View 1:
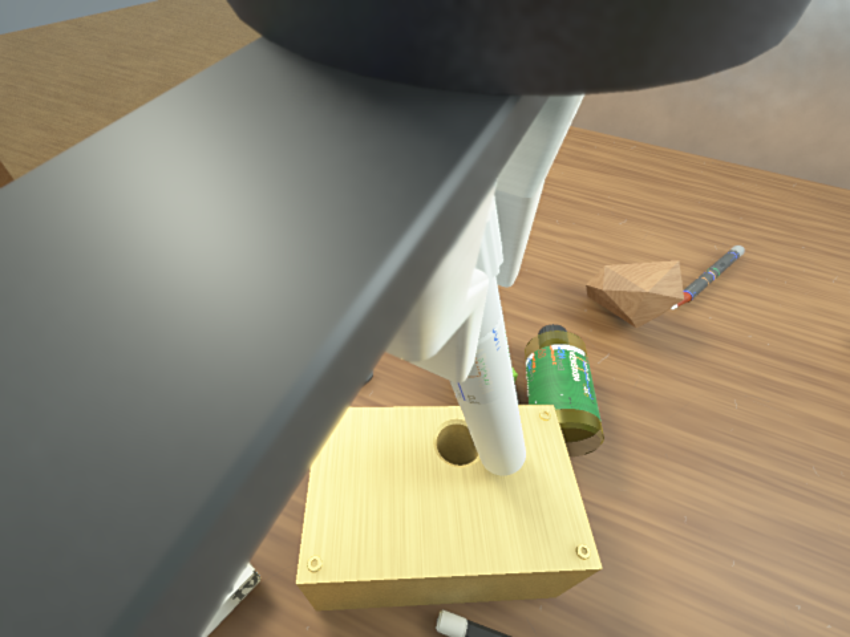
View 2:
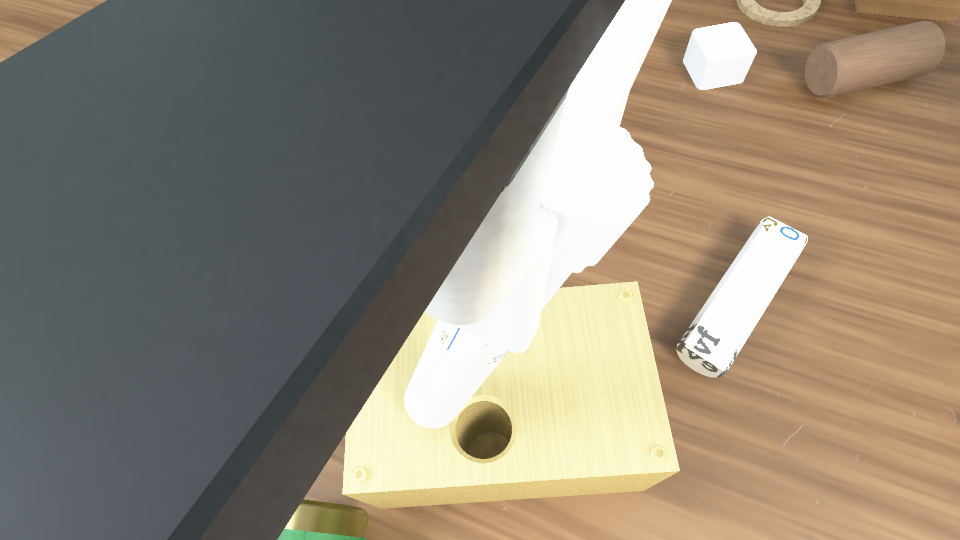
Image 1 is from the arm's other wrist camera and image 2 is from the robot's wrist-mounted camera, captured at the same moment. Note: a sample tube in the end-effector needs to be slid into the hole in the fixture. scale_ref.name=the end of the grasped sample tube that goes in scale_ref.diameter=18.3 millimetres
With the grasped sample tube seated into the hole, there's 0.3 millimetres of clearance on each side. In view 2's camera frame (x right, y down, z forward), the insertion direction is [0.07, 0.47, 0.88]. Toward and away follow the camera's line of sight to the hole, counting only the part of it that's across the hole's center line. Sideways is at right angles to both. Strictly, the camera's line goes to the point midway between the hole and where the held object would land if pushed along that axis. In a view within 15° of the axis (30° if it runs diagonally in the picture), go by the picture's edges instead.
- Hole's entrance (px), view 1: x=458, y=442
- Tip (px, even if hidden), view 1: x=502, y=453
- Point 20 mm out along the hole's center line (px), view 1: x=465, y=418
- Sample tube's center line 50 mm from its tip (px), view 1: x=485, y=391
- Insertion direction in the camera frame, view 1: [-0.07, 0.68, 0.73]
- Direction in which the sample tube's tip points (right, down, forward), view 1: [0.25, 0.63, 0.74]
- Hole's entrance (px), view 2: x=483, y=428
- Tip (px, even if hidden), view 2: x=431, y=401
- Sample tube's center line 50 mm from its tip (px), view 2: x=467, y=342
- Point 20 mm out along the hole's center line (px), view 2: x=479, y=413
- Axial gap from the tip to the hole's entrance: 6.7 mm
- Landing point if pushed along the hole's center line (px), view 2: x=434, y=406
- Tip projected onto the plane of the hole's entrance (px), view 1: x=499, y=460
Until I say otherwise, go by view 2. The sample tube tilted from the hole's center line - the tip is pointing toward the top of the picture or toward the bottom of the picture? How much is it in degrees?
Down, 2°
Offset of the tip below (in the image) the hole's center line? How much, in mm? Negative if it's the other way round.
-7.6
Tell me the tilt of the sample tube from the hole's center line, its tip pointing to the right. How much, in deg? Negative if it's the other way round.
-18
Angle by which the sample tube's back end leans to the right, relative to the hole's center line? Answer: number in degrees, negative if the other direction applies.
18
